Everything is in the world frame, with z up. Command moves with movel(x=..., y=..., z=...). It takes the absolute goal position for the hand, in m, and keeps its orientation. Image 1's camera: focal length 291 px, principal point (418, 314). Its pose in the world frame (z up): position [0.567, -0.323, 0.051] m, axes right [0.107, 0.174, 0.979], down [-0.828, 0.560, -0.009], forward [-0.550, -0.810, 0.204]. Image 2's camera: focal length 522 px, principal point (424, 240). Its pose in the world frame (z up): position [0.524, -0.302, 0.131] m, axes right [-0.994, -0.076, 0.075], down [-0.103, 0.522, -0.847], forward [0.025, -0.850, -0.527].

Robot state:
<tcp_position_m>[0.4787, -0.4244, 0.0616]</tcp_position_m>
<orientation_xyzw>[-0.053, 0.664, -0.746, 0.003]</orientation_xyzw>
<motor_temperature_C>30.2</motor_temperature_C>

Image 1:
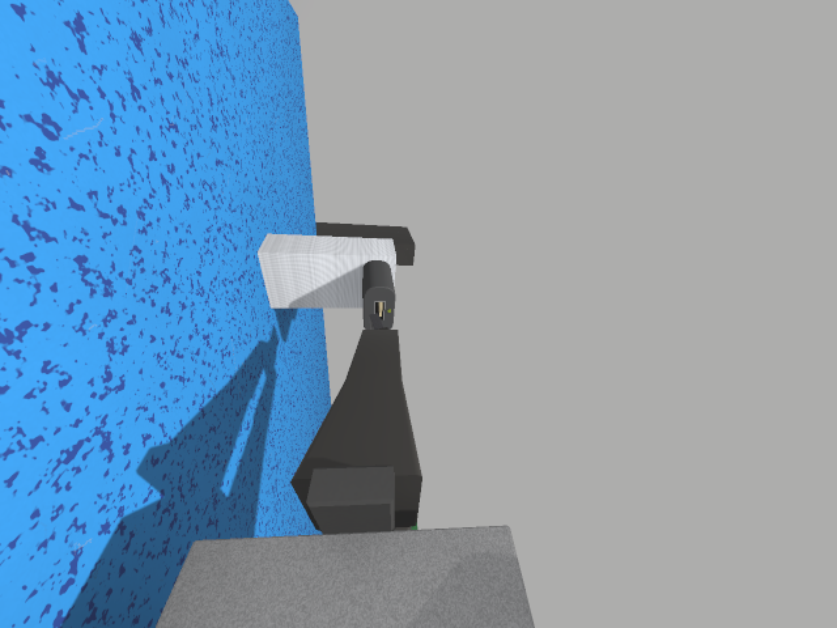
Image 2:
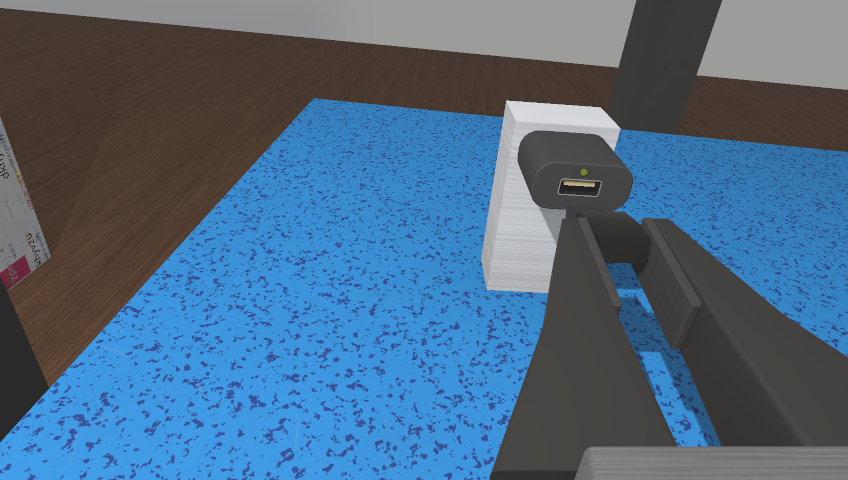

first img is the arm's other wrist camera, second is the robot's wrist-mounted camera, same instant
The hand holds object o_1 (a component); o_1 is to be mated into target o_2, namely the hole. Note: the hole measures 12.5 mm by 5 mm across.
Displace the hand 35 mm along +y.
movel(x=0.4787, y=-0.3894, z=0.0616)
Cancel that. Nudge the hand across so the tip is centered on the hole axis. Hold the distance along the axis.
movel(x=0.4787, y=-0.4244, z=0.0648)
